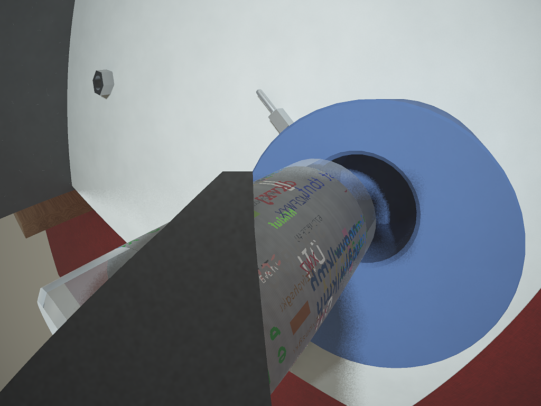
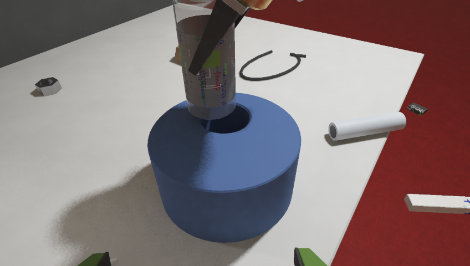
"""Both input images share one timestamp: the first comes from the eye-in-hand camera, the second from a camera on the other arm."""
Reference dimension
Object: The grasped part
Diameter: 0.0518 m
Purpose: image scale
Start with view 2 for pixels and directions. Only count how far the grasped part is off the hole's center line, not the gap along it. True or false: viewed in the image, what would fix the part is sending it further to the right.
True
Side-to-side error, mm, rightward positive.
-13.3 mm
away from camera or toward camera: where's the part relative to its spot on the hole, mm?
away from camera, 5.7 mm
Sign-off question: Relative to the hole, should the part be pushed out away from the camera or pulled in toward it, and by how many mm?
In toward the camera, 5.7 mm
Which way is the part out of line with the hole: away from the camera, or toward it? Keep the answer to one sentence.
It is out of line away from the camera.
